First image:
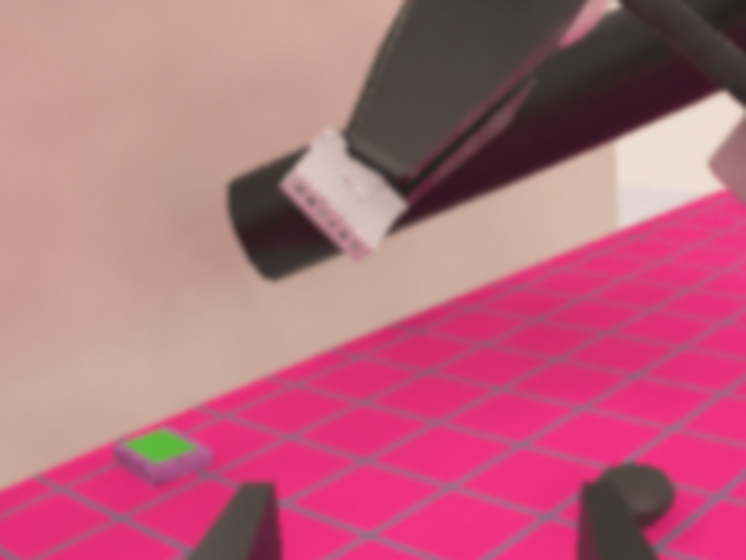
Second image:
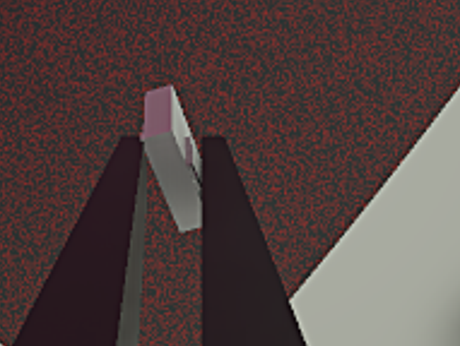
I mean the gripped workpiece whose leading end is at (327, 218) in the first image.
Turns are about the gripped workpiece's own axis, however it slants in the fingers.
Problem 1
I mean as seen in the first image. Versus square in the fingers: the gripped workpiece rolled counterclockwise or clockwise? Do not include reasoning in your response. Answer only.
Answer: Clockwise

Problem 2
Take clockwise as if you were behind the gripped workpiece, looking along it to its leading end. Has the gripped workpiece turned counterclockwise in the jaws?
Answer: Yes

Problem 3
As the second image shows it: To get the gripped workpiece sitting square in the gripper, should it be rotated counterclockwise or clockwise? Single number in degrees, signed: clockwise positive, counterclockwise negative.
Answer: +18
